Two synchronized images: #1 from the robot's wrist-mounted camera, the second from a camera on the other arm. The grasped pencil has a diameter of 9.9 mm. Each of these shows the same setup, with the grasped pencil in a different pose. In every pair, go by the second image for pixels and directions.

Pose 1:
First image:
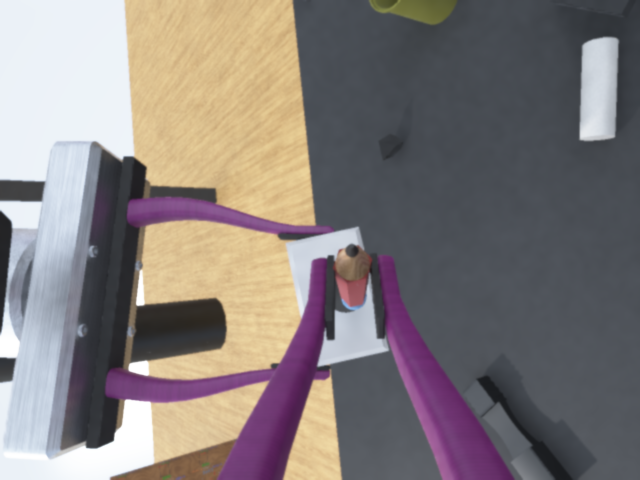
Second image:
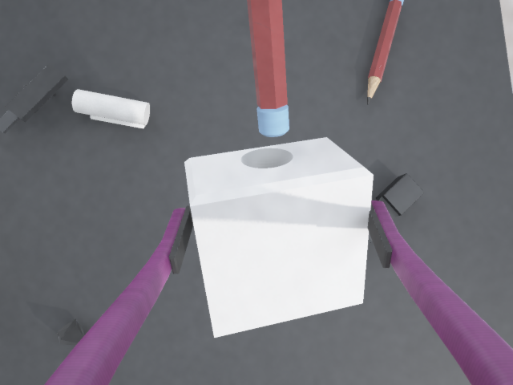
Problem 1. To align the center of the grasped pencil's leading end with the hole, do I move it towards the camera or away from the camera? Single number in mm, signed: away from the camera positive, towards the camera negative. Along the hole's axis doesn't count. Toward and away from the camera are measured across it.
-3.4
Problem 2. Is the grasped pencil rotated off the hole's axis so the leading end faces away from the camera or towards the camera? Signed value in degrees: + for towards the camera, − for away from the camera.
-3
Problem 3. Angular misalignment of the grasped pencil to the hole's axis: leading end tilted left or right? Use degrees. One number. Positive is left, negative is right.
-1
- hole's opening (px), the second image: [266, 157]

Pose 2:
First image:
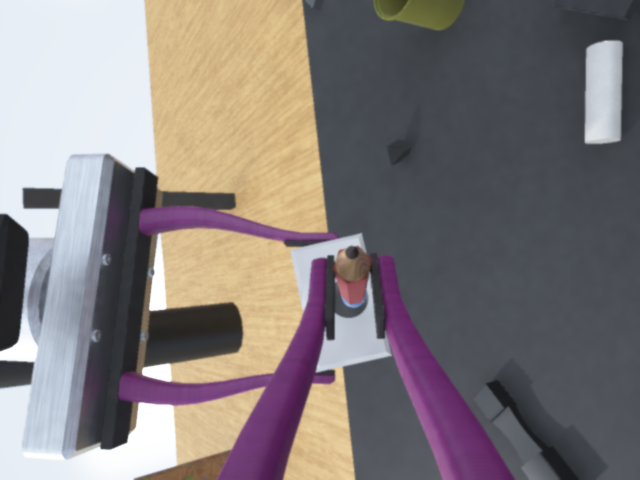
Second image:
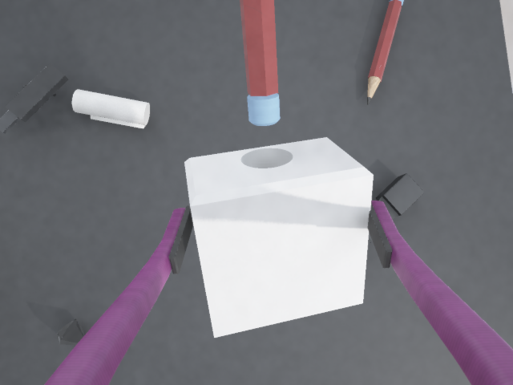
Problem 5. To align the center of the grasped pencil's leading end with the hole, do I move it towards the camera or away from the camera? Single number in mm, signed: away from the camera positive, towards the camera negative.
-2.4
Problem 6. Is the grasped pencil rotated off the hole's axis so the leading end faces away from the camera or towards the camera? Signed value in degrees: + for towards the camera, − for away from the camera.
0
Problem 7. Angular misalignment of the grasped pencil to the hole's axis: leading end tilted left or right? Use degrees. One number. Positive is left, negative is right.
0
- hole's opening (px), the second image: [266, 157]

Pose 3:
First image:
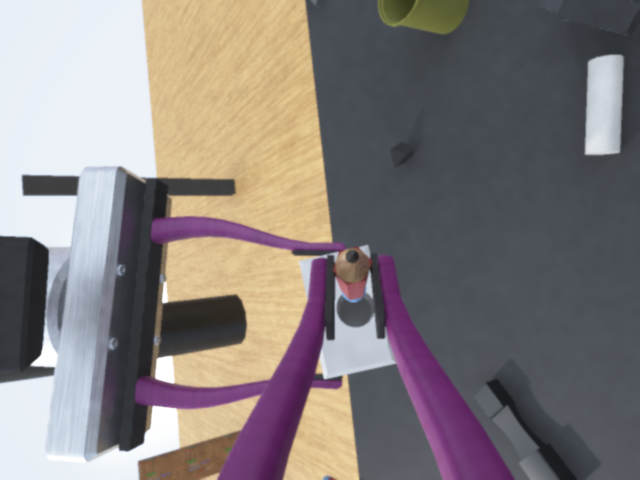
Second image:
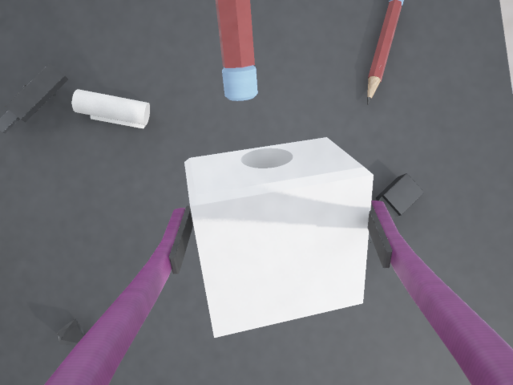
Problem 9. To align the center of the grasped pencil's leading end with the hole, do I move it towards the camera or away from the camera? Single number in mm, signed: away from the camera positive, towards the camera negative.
0.5
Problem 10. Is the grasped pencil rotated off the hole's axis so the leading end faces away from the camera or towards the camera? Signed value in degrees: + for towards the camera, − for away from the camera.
0
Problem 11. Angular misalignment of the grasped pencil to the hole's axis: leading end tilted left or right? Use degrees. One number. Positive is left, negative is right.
0
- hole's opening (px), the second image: [266, 157]

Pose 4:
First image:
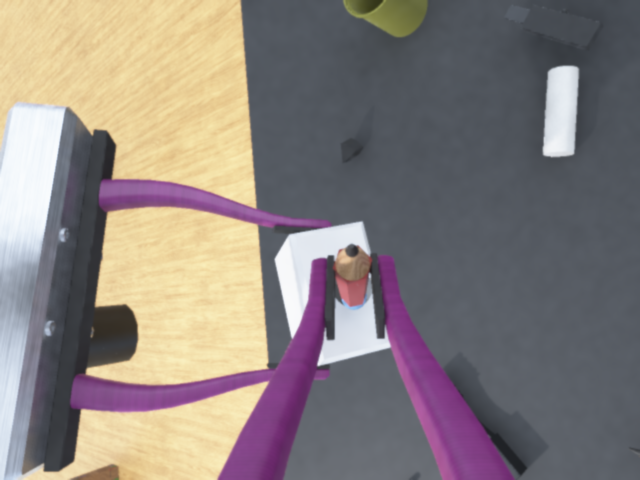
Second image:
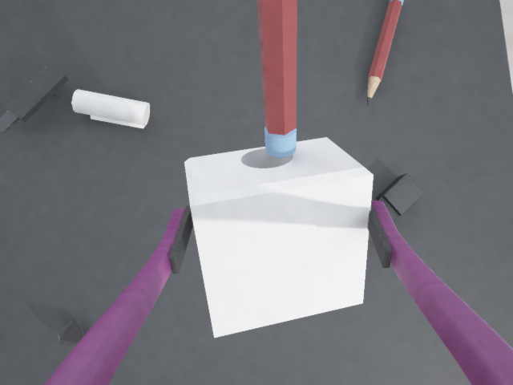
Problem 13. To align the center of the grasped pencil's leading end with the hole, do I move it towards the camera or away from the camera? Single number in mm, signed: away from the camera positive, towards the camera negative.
0.0
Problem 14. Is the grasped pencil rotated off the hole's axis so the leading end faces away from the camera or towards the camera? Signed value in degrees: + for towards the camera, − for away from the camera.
-17
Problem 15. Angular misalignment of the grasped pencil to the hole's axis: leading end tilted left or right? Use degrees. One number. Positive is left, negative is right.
1
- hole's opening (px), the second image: [266, 157]

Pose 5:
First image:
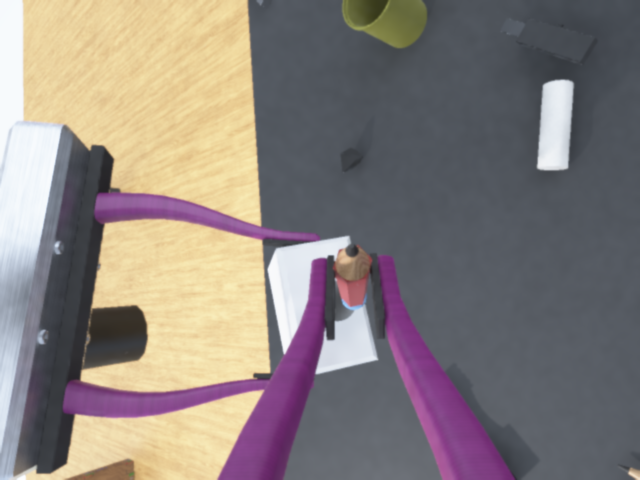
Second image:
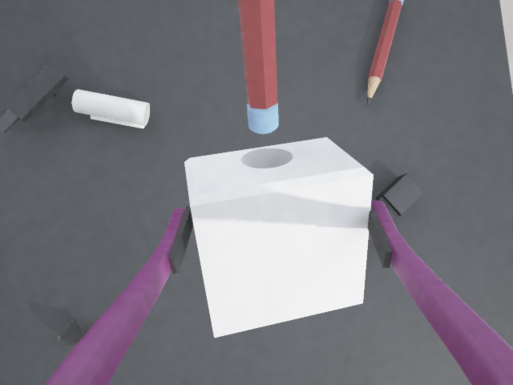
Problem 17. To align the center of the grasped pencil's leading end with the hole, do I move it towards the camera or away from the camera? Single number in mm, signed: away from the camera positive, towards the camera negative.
-5.2
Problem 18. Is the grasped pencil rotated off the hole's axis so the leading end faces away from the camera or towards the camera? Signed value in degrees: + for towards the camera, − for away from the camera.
-15
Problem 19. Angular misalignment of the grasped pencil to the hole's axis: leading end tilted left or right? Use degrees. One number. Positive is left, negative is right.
0
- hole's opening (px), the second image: [266, 157]
